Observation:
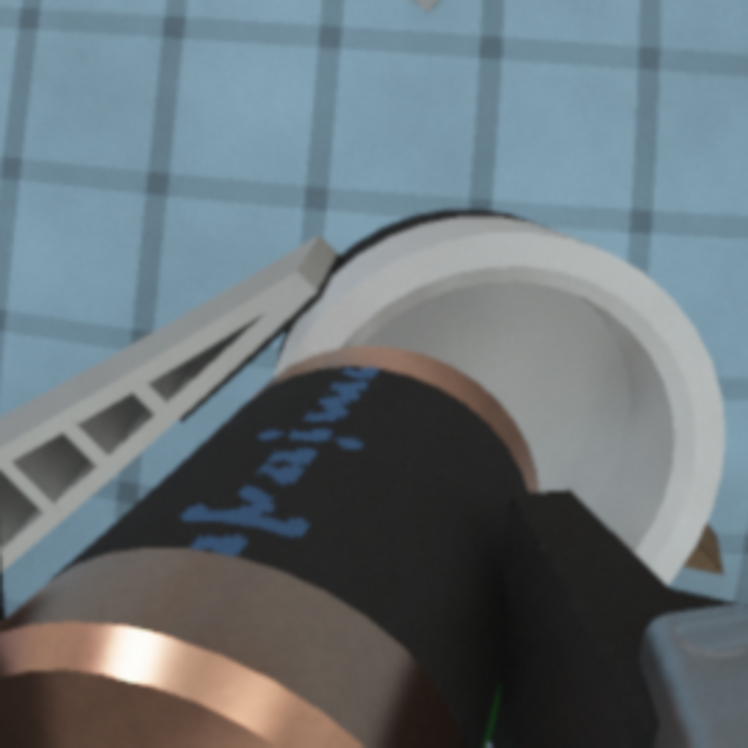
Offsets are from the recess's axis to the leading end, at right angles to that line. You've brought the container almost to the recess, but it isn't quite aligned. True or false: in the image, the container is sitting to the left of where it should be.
True

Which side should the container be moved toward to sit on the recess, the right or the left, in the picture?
right

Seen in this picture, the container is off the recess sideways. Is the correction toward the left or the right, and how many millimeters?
Toward the right, 13.0 mm

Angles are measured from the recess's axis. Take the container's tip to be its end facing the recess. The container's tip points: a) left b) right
b

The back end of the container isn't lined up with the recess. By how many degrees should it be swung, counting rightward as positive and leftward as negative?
+17°
